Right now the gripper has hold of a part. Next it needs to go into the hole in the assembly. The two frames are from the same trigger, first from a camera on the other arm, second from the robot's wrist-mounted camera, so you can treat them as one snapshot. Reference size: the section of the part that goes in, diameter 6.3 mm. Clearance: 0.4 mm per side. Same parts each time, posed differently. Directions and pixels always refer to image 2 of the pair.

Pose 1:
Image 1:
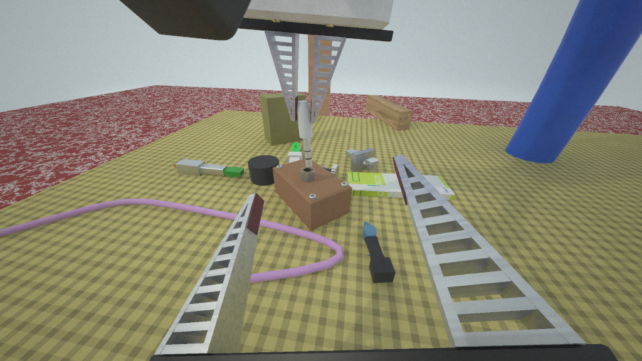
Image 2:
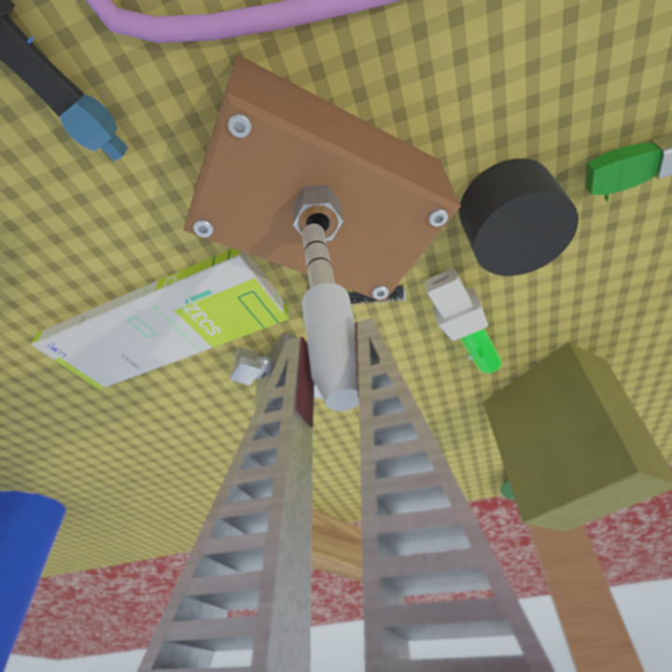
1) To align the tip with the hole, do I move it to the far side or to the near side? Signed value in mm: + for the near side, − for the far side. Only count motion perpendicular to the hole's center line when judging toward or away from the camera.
0.5
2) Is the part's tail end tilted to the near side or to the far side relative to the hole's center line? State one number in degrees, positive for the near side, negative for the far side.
1.3
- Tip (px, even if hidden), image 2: (312, 231)
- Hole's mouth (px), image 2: (318, 223)
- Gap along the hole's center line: 3.4 mm

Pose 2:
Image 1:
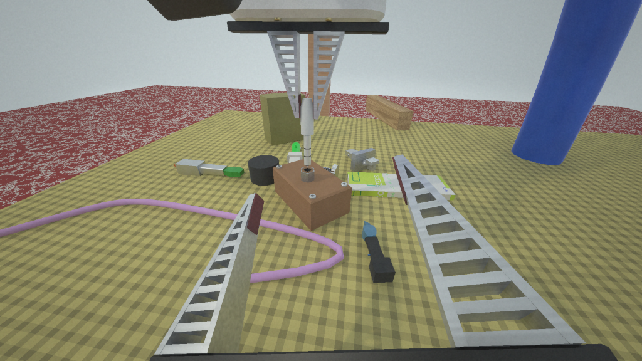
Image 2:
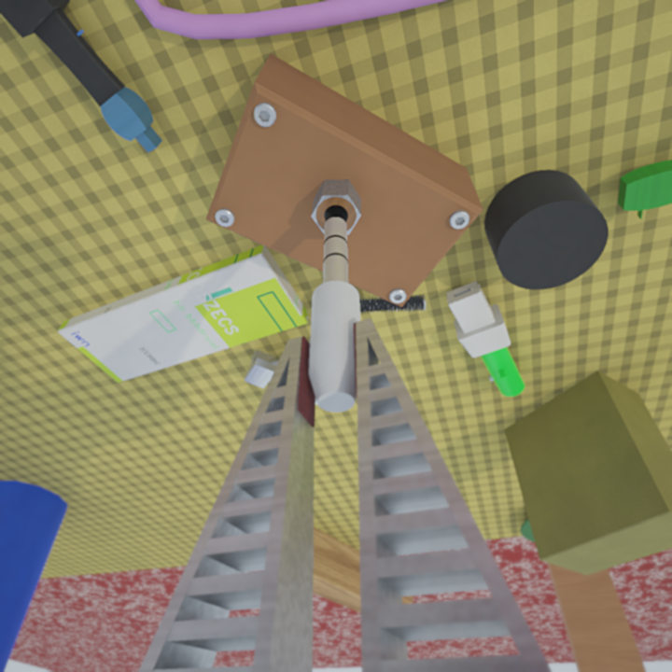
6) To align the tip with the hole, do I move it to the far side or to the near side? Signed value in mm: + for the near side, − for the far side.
0.1
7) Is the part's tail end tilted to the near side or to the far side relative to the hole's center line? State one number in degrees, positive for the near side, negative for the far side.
-4.8
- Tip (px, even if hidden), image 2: (335, 224)
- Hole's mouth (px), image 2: (336, 215)
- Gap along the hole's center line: 4.9 mm

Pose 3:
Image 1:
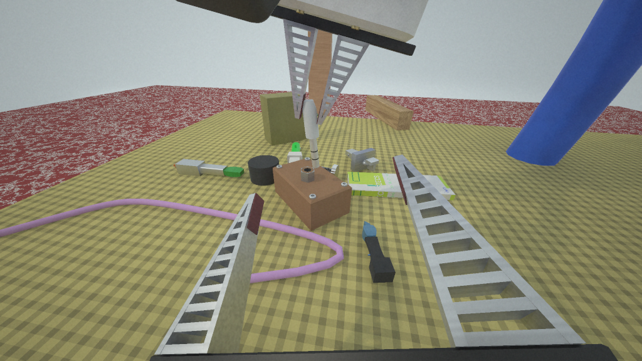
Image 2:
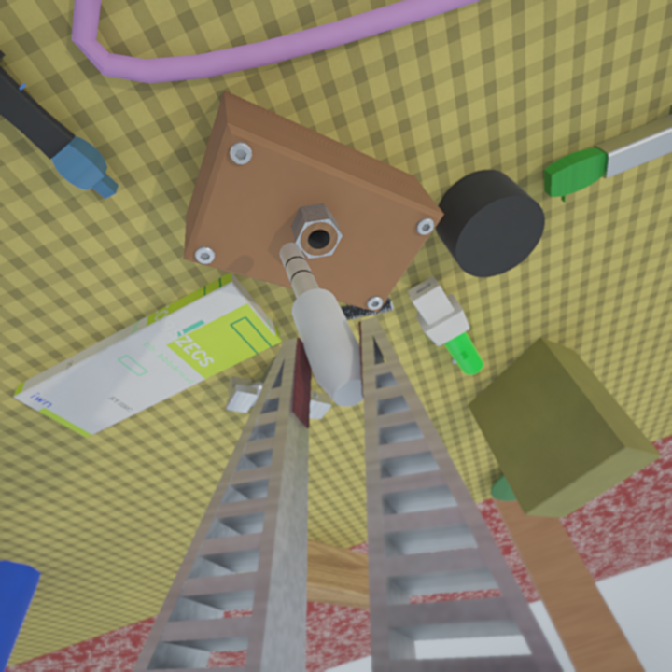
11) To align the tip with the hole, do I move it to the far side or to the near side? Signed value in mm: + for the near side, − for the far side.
-2.7
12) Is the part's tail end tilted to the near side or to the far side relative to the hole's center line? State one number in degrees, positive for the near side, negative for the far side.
3.3
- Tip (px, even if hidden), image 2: (289, 251)
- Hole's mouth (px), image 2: (319, 239)
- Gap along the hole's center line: 5.9 mm

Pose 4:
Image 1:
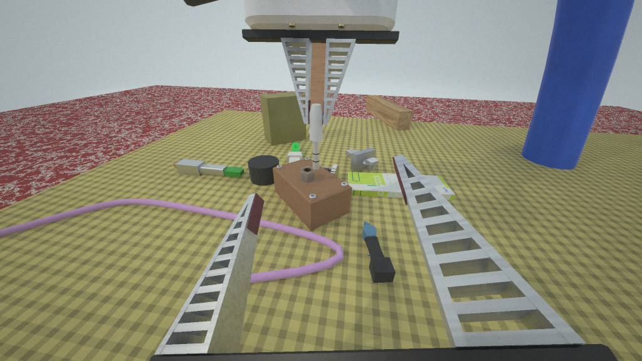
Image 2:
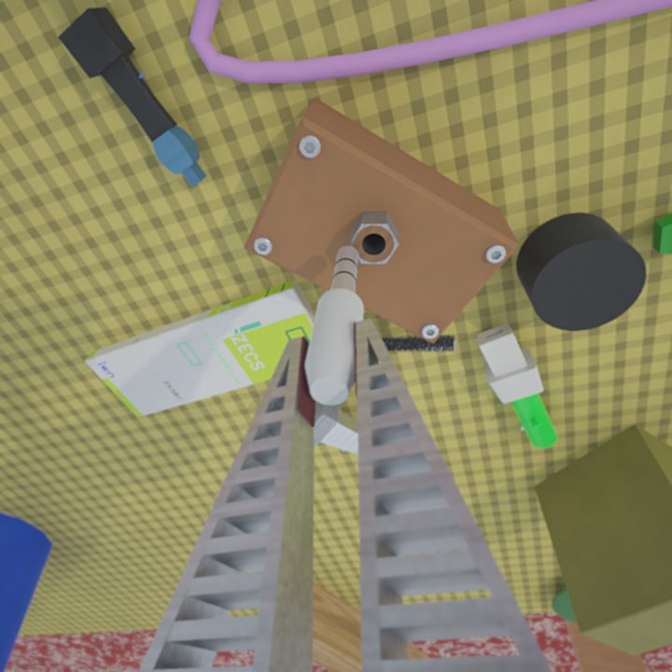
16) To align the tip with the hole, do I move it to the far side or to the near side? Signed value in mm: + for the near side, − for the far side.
3.2
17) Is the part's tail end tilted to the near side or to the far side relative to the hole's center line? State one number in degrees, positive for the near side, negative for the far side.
0.0
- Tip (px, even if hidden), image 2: (347, 254)
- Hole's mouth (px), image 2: (373, 244)
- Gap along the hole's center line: 1.3 mm

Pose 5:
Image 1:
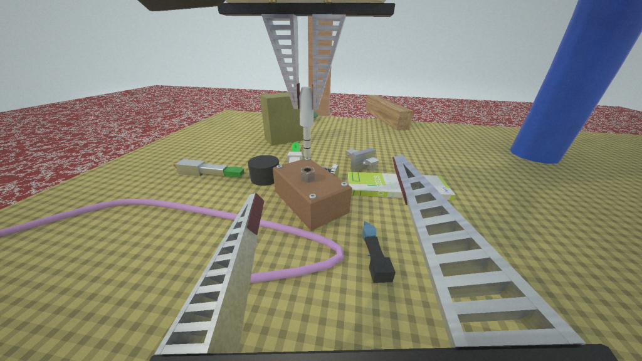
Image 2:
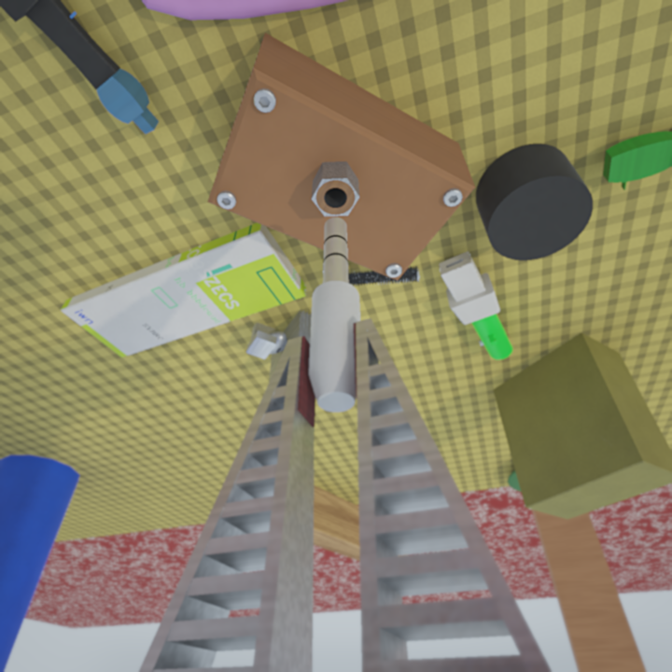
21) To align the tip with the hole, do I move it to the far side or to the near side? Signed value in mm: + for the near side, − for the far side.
0.0
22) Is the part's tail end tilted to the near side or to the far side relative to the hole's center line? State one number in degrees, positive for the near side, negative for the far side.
0.0
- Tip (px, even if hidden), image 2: (335, 224)
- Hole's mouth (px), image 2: (335, 198)
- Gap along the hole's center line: 13.8 mm
